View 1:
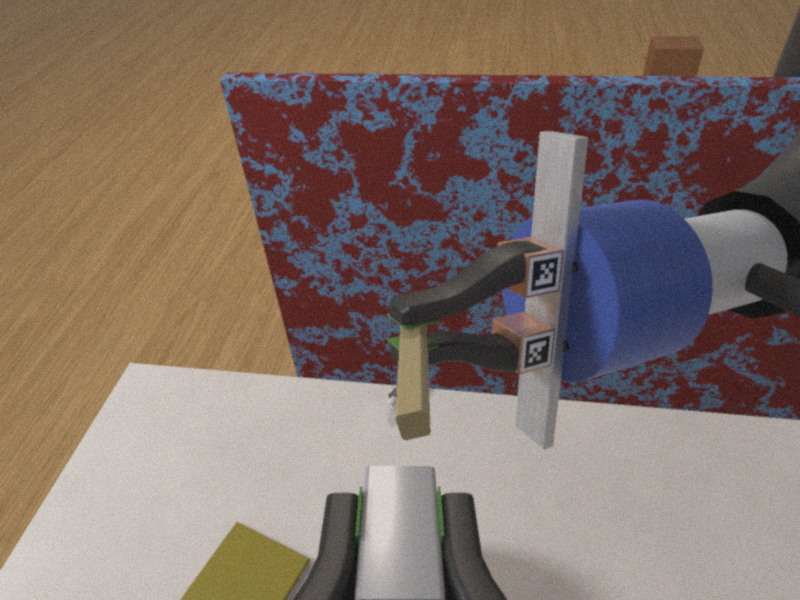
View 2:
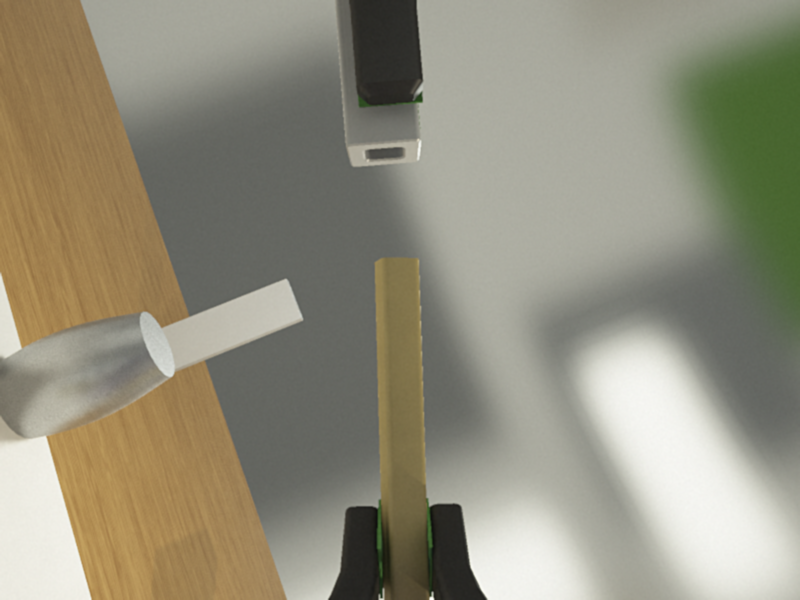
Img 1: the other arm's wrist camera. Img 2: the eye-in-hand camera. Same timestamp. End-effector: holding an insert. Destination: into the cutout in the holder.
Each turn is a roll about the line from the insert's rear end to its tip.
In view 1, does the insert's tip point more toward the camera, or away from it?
Toward
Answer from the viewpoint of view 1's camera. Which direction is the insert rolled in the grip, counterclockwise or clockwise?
Counterclockwise
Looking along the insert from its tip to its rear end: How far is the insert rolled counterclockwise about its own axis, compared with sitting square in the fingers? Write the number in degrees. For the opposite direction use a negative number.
16
